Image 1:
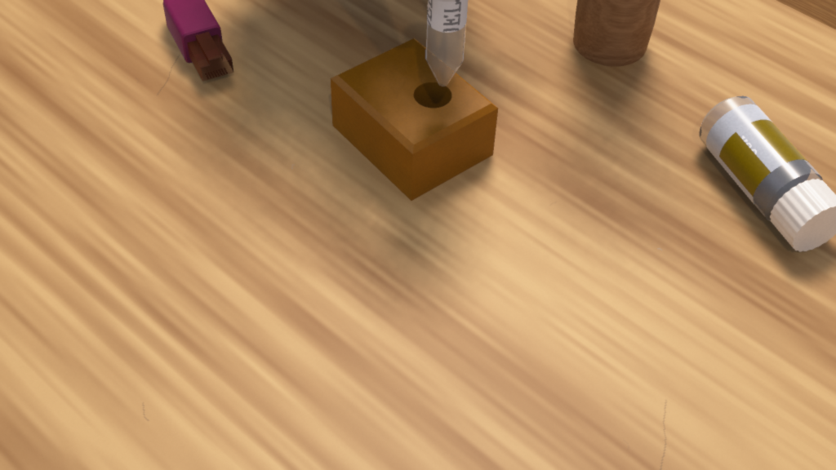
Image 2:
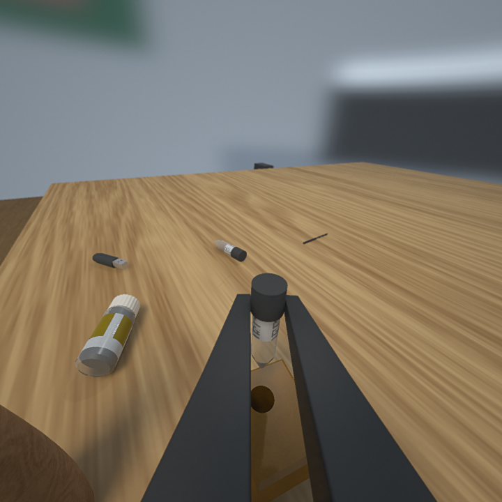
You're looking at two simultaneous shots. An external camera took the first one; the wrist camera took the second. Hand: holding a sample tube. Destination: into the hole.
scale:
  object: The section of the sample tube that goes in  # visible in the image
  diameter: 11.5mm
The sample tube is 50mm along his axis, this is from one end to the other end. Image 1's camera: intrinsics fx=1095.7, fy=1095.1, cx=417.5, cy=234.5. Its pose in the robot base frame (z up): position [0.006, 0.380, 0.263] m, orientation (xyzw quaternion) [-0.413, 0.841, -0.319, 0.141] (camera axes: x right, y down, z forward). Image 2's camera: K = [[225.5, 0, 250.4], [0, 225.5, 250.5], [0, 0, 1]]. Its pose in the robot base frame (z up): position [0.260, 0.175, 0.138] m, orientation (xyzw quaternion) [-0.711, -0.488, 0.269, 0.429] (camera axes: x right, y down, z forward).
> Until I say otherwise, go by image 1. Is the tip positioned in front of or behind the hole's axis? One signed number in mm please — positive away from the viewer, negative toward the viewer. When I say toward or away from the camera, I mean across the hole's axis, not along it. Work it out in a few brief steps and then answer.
Image 1: tip at (443, 83), hole at (432, 95)
Image 2: tip at (261, 365), hole at (261, 398)
Let g be the gap along the axis, d the offset away from image 1's camera, and s the offset to the right in image 1
s ≈ 3.1 mm
In image 1 it looks 3.7 mm out along the axis: 0.74 g + 0.67 d = 3.7
In image 2 it looks 13.4 mm out along the axis: 0.47 g - 0.87 d + 0.15 s = 13.4
Solving: g = 12.4 mm, d = -8.2 mm
=> -8.2
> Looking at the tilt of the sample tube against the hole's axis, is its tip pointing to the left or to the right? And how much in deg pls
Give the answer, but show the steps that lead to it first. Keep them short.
Tip at (443, 83)
30 mm back along its center line: (447, 5)
If it were straight, that would be at (447, 5)
The difference has a component of 0.0 px to the right
At about 3.44 px/mm, that's 0.0 / 3.44 = 0.0 mm
Its tail end leans asin(0.0 / 30) = 0° that way
=> 0 degrees
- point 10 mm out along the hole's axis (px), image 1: (433, 71)
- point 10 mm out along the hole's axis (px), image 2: (262, 386)
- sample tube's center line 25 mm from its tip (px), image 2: (265, 329)
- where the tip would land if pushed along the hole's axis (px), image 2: (260, 380)
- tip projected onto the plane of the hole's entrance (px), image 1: (441, 112)
